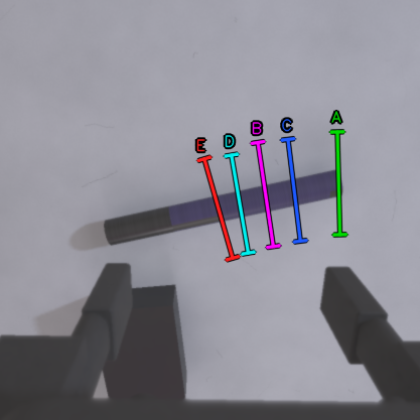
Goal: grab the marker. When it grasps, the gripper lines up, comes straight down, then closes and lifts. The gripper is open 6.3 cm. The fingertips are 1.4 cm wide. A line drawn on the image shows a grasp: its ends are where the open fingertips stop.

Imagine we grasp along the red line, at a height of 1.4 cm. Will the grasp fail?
Yes
